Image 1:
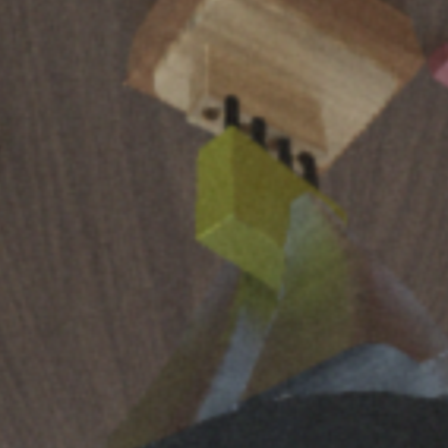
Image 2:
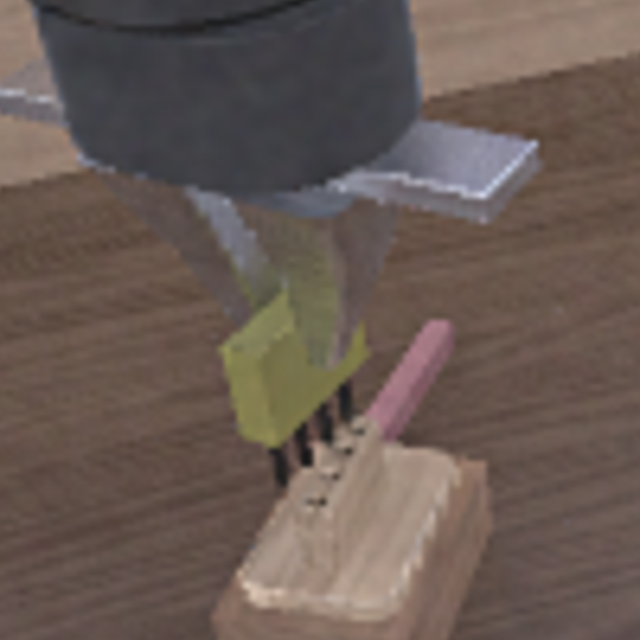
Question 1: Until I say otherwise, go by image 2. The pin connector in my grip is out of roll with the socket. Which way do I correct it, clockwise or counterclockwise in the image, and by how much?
Counterclockwise, by 14°.
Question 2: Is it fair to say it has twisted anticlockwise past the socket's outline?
No
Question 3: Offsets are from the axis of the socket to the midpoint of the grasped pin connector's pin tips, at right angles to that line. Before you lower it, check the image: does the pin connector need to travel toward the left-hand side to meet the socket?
No
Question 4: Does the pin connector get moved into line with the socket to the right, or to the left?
right
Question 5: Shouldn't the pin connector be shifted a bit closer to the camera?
Yes
